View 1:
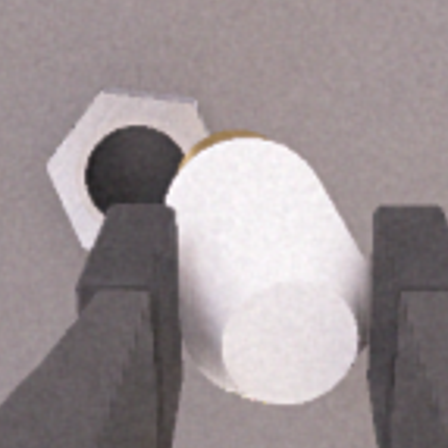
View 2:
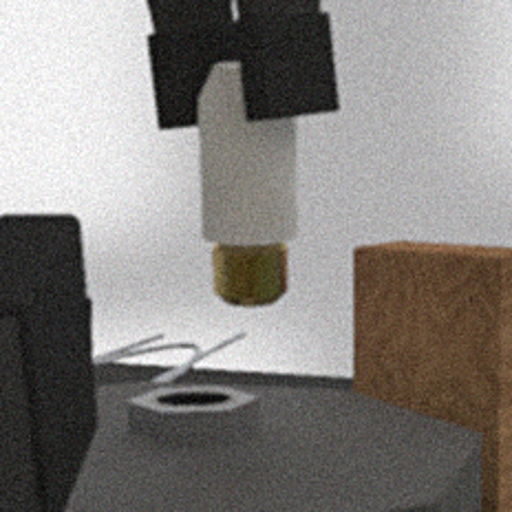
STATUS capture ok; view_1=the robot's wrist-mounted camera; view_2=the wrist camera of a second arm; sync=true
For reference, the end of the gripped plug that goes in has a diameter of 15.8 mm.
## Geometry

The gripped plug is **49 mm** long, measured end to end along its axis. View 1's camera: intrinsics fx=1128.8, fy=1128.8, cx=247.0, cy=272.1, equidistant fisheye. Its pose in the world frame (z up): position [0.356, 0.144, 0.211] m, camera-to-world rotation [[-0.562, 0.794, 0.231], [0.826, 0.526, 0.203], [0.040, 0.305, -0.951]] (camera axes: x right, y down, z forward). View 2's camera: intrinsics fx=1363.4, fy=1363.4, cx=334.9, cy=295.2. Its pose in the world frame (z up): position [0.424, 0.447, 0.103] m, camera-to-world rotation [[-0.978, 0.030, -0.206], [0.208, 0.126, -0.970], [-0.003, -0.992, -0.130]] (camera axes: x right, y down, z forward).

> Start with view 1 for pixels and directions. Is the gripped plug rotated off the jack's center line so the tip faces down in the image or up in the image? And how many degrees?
up, 5°

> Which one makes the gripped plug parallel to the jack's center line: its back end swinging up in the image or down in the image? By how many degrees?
up, 5°

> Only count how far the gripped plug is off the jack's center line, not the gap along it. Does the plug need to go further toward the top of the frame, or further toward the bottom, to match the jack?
Further toward the bottom

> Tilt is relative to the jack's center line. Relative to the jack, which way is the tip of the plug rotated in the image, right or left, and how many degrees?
Left, 5 degrees

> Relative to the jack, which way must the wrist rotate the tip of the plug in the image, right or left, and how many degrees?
Right, 5 degrees
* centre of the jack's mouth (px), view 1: (137, 177)
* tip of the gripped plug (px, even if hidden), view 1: (232, 181)
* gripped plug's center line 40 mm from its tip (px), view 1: (276, 304)
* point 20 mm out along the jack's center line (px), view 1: (129, 210)
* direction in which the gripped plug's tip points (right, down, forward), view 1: [-0.12, -0.38, 0.92]
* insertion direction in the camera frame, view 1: [-0.04, -0.31, 0.95]
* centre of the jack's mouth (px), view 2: (193, 398)
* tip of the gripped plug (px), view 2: (251, 300)
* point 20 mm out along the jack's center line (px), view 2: (191, 307)
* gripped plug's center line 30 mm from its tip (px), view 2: (248, 158)
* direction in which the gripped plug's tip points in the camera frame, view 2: [0.00, 0.97, 0.25]
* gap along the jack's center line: 22.3 mm
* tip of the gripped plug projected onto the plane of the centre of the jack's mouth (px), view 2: (252, 405)
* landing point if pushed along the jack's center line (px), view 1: (228, 148)
